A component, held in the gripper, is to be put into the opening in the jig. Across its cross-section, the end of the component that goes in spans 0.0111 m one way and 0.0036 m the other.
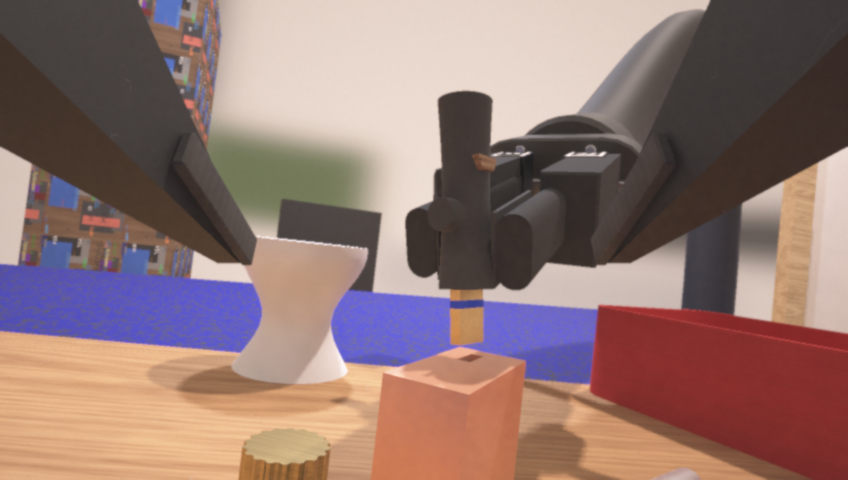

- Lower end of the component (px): (467, 343)
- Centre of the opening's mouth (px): (470, 357)
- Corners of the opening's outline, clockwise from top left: (456, 359), (471, 353), (483, 356), (469, 362)
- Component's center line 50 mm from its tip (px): (465, 175)
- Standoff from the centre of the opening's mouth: 4.9 mm
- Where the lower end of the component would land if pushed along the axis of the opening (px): (465, 359)
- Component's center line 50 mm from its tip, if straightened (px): (485, 174)
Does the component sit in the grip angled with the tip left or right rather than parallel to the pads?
Right
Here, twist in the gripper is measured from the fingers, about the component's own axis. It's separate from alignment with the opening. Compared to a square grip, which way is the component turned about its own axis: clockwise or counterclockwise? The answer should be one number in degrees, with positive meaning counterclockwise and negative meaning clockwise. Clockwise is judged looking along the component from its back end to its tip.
-16.6
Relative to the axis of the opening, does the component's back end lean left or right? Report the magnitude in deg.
Left, 6.9°
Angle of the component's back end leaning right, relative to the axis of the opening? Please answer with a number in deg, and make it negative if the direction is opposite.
-6.9
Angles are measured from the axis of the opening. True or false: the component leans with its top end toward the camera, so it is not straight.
False
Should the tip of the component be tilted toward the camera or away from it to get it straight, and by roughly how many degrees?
Away from the camera, 1.9°
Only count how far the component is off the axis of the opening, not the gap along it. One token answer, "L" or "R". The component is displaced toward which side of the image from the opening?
L
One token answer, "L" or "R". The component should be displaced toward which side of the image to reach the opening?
R
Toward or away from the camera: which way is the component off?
Toward the camera
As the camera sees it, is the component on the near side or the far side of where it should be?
the near side
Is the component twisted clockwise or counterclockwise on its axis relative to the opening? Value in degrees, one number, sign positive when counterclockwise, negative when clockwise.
-16.7
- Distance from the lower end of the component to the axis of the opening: 3.7 mm
